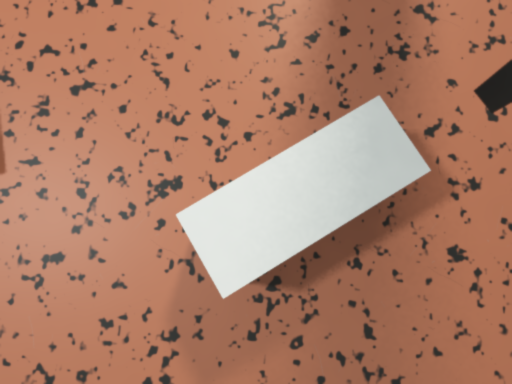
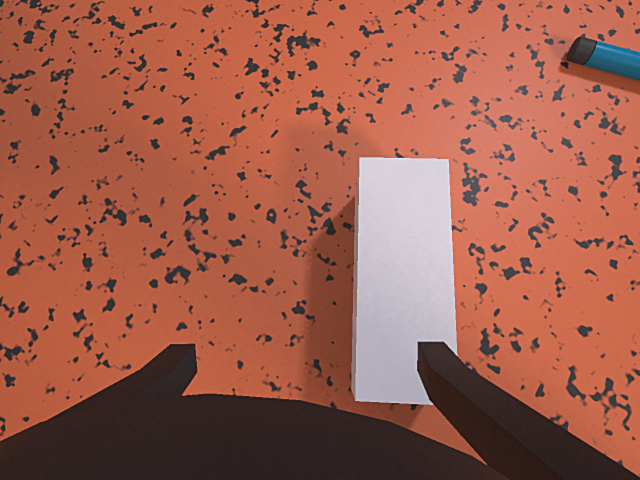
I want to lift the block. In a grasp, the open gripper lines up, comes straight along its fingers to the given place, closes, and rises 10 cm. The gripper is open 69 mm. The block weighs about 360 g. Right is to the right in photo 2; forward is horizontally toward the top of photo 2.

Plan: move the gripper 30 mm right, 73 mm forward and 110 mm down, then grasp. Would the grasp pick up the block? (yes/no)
no

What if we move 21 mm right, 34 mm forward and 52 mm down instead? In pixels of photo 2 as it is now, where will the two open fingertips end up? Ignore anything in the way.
(284, 277) and (436, 275)

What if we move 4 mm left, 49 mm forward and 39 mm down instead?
(227, 239) and (384, 236)

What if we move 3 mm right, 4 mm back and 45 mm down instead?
(239, 364) and (404, 363)

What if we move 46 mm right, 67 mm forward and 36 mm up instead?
(340, 100) and (606, 91)

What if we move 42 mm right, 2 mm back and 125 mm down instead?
(333, 355) and (446, 354)

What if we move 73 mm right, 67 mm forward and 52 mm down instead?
(395, 208) and (543, 205)

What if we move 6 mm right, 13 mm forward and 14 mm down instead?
(230, 318) and (425, 316)
